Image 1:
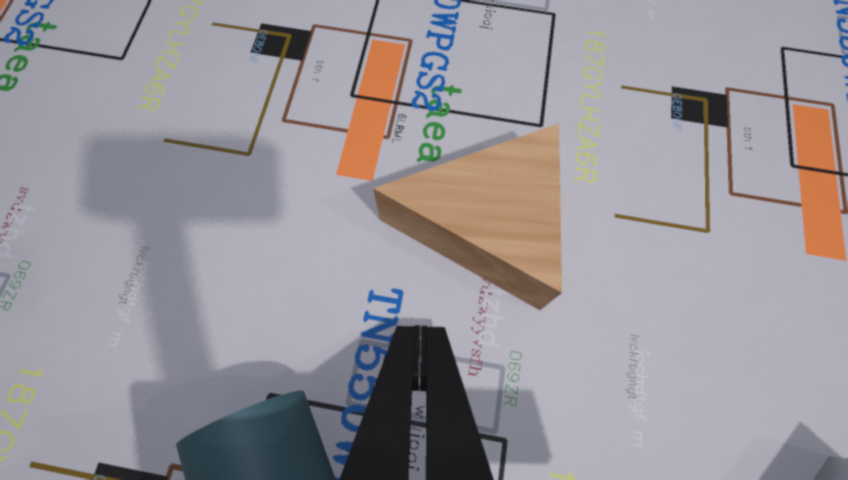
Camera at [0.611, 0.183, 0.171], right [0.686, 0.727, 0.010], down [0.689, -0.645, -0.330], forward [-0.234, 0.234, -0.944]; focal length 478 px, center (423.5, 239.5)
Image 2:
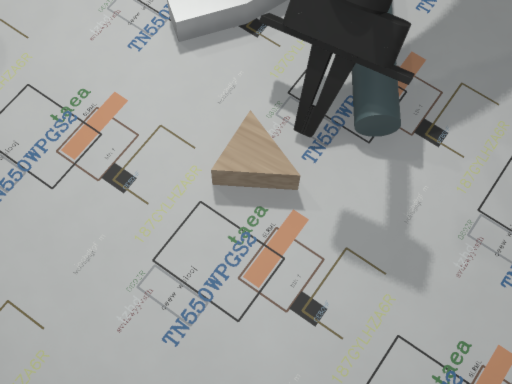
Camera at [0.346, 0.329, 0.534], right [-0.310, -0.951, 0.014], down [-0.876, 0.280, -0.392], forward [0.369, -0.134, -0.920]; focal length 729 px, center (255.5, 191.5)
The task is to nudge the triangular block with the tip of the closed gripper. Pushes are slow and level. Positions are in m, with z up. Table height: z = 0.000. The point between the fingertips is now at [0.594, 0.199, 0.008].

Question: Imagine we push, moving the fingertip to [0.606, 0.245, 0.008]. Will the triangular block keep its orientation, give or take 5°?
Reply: No.

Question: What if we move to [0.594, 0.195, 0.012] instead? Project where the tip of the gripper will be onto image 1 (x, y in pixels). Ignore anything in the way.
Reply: [410, 340]

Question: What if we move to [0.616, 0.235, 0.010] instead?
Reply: [541, 307]

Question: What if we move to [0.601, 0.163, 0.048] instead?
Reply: [328, 434]
